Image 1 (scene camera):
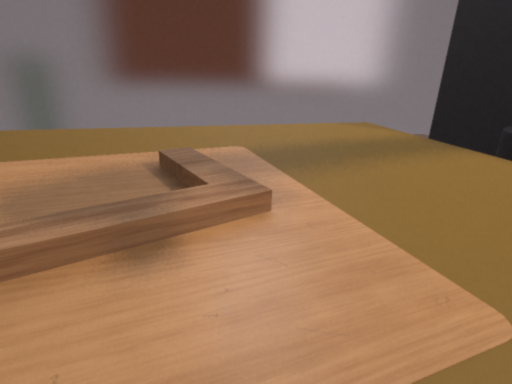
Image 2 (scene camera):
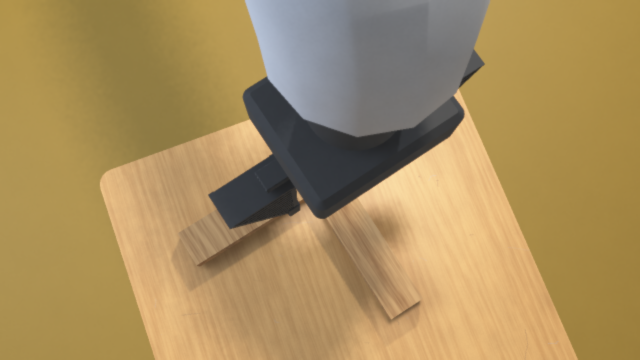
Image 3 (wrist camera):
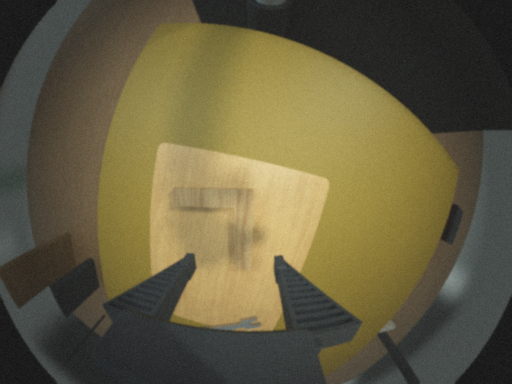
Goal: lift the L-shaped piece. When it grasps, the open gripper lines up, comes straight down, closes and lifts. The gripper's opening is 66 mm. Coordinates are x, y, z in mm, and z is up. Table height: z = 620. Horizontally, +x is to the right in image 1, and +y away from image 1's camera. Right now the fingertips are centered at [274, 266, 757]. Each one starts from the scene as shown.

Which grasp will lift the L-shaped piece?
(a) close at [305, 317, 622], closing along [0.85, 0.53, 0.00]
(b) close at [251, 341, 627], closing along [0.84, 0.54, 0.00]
(b)
